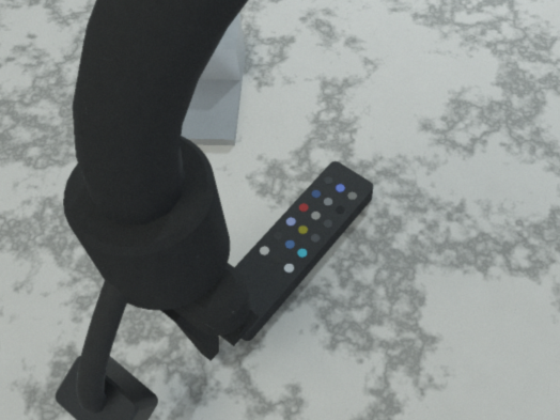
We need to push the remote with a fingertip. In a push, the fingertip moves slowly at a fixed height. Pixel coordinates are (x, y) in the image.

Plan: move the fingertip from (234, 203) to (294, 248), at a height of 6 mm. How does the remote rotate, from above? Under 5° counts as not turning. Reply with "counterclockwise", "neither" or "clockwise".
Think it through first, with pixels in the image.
In the image, it goes mostly right.
The center of mass is at (293, 245).
The push's line passes through the center of mass.
Pushing right, through the center of mass, slides it with almost no turn.
Answer: neither
